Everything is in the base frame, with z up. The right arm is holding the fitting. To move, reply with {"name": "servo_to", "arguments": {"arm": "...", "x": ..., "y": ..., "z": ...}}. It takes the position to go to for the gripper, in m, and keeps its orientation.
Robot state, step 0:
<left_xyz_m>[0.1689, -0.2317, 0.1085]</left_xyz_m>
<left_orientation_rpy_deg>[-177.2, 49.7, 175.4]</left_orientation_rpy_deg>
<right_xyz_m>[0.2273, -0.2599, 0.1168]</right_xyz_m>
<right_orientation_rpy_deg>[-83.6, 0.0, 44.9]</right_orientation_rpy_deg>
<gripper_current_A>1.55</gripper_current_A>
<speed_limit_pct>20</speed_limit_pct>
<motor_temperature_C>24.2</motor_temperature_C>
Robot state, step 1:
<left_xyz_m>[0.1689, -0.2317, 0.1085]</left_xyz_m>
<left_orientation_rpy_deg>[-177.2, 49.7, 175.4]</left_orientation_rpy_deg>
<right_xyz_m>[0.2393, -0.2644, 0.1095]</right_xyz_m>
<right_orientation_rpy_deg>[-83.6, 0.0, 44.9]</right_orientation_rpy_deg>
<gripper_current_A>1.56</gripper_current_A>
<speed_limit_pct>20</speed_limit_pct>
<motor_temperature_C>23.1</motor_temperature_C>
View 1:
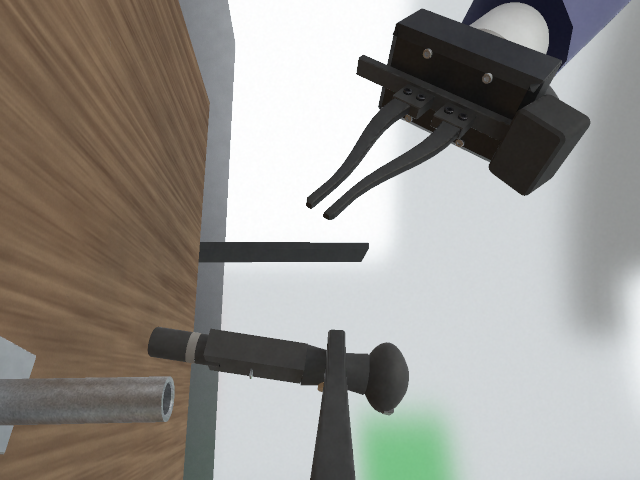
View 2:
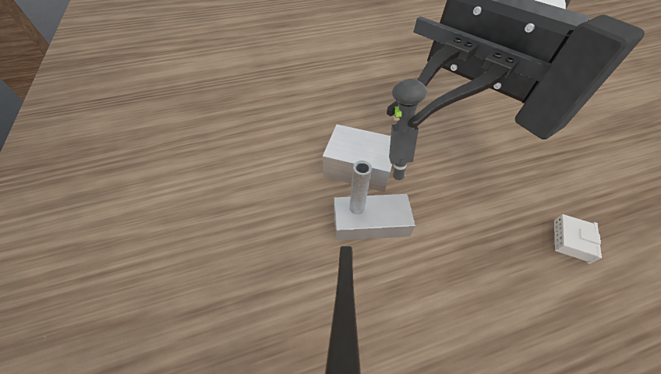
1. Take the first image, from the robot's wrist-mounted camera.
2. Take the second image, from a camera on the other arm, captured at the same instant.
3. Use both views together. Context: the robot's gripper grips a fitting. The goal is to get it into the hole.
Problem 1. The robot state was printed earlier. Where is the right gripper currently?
[0.2393, -0.2644, 0.1095]
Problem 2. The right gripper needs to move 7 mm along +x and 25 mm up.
{"name": "servo_to", "arguments": {"arm": "right", "x": 0.2463, "y": -0.2644, "z": 0.1345}}
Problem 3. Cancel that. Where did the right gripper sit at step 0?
[0.2273, -0.2599, 0.1168]
